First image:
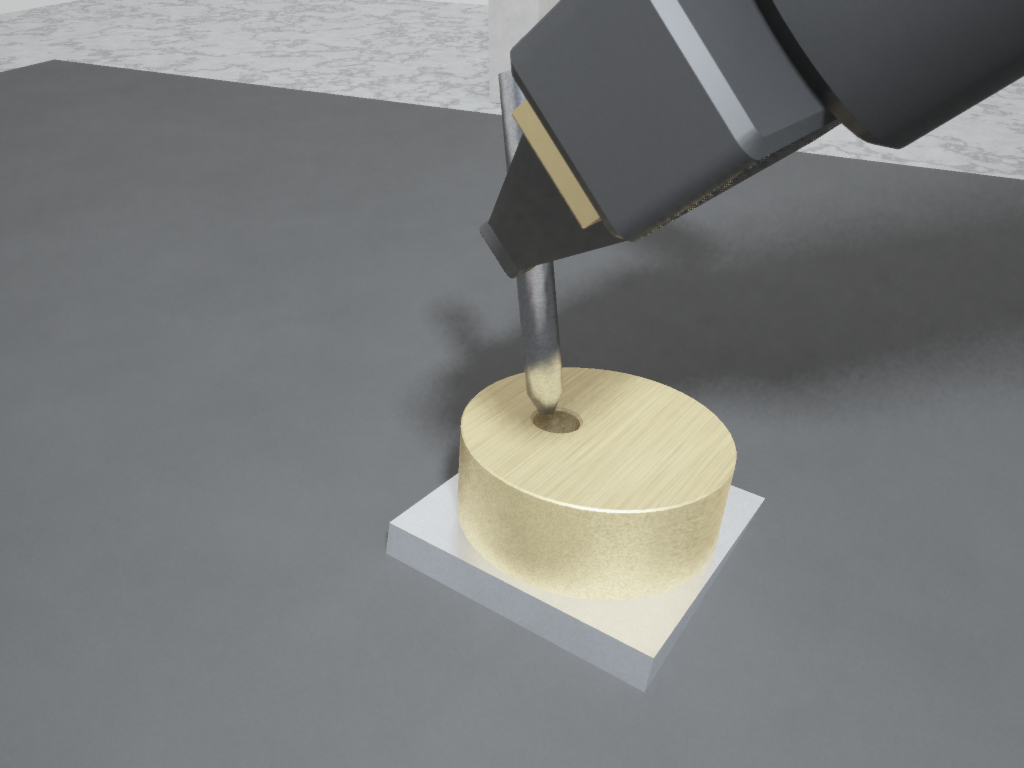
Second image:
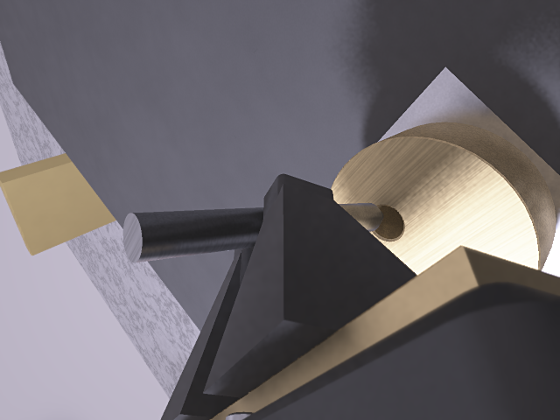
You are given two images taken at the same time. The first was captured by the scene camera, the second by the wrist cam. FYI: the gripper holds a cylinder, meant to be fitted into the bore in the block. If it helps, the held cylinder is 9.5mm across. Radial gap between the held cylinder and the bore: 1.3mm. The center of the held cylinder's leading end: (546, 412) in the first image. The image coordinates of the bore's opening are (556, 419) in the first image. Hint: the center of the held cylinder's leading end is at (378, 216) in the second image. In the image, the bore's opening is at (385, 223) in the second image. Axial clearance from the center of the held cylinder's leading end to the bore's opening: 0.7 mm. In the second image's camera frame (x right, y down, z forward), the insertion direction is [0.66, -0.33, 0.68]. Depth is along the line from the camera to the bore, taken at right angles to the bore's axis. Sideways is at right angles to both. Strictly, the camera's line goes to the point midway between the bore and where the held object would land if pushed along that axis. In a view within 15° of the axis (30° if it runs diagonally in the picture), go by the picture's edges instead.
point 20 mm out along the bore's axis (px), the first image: (564, 348)
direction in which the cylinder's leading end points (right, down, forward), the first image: [0.09, 0.97, 0.23]
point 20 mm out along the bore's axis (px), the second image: (354, 246)
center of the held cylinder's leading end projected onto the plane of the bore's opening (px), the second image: (379, 215)
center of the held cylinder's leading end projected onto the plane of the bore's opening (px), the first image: (546, 415)
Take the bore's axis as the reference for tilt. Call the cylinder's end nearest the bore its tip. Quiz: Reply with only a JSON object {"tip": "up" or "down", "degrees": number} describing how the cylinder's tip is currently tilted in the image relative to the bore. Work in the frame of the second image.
{"tip": "down", "degrees": 16}
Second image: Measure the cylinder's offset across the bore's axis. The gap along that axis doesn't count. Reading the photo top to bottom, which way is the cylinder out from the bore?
Toward the top
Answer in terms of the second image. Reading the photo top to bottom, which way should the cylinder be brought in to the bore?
Toward the bottom
